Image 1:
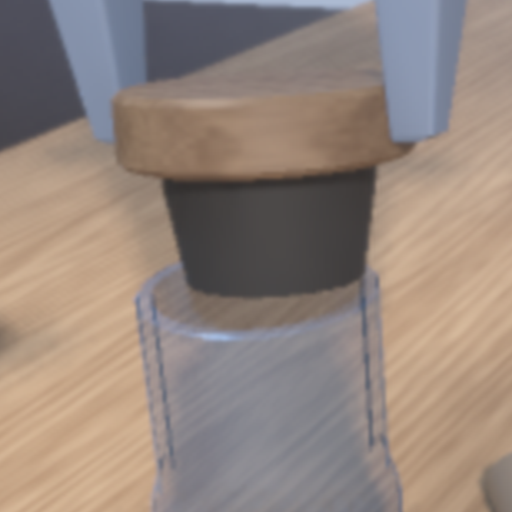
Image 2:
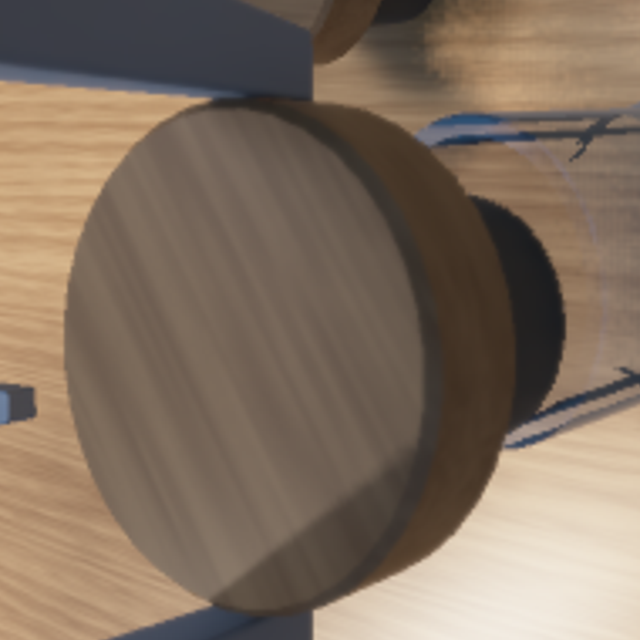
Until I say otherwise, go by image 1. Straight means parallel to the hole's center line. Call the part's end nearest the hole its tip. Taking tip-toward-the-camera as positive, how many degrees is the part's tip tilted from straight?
9 degrees
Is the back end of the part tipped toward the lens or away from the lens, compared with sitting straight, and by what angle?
Away from the lens, 9°
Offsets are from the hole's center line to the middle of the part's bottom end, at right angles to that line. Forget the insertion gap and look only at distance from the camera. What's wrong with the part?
Too close to the camera.
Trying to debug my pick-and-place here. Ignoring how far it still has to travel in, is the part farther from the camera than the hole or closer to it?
Closer
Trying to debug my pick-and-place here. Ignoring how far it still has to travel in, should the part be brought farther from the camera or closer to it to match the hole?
Farther
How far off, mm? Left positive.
-3.0 mm
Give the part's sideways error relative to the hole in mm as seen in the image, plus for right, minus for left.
+3.0 mm
